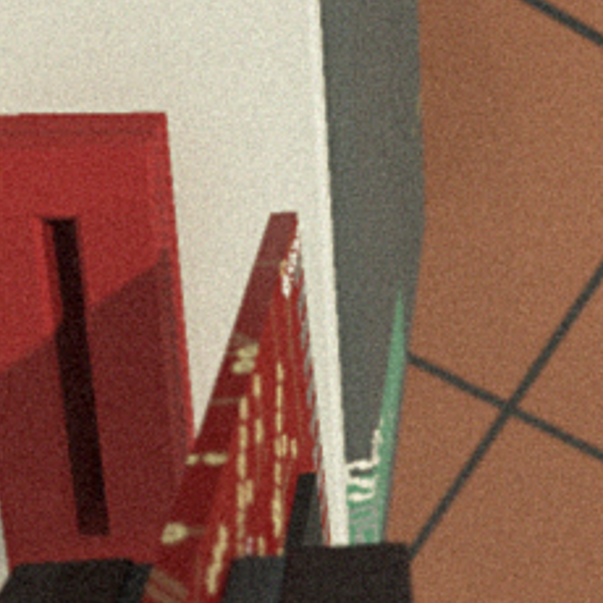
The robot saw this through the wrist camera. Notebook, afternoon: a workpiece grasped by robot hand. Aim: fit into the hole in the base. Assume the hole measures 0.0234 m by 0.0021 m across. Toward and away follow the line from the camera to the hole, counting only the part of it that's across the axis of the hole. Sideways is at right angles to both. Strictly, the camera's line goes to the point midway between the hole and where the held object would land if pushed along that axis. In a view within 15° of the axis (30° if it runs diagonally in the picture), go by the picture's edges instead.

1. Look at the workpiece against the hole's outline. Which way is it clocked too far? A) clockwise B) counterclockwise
B
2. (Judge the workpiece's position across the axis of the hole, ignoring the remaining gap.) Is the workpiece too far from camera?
No
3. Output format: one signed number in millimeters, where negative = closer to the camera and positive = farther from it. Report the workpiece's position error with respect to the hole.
-9
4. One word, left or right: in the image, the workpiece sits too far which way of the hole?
right
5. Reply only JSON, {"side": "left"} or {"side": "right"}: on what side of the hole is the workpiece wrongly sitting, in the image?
{"side": "right"}
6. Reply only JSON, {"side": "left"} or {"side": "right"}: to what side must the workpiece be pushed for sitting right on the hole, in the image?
{"side": "left"}
